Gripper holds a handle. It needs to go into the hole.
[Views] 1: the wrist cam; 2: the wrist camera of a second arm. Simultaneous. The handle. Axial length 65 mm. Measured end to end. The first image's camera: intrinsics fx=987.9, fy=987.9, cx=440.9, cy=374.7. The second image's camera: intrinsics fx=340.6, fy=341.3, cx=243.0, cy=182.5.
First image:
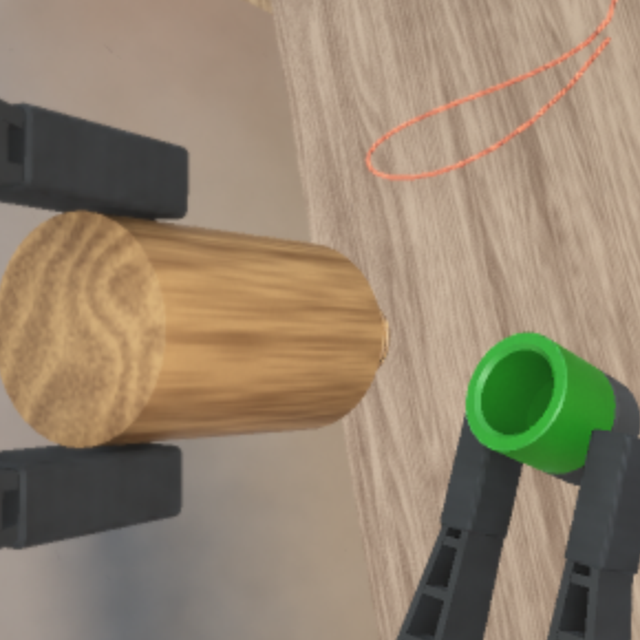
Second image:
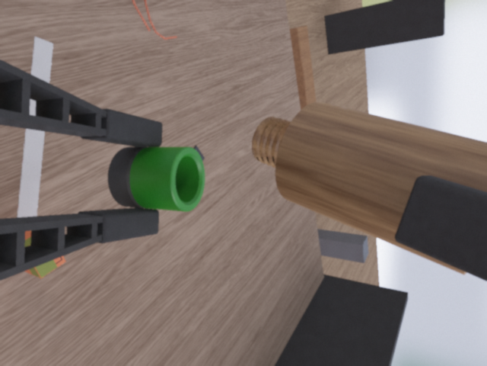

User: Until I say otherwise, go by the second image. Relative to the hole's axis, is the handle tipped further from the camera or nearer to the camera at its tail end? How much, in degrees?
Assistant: Nearer, 19 degrees

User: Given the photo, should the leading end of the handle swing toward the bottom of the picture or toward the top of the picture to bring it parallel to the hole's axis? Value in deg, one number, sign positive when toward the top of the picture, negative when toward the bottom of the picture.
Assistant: -16

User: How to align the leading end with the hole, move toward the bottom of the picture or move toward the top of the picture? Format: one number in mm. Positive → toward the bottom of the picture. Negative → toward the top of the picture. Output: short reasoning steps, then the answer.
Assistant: Leading end at (266, 139), hole at (189, 179)
Gap along the axis ≈ 29.9 mm
Pushed straight in, it lands at (189, 140)
Its miss has a component of 39.1 px toward the top of the picture
Scale that way ≈ 2.71 px/mm
Offset = 39.1 / 2.71 = 14.4 mm
Final answer: 14.4
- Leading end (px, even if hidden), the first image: (354, 338)
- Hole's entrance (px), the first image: (513, 390)
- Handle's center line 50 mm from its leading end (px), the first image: (160, 332)
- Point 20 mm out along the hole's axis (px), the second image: (239, 181)
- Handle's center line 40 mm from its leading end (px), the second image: (381, 177)
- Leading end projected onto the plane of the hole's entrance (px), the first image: (457, 389)
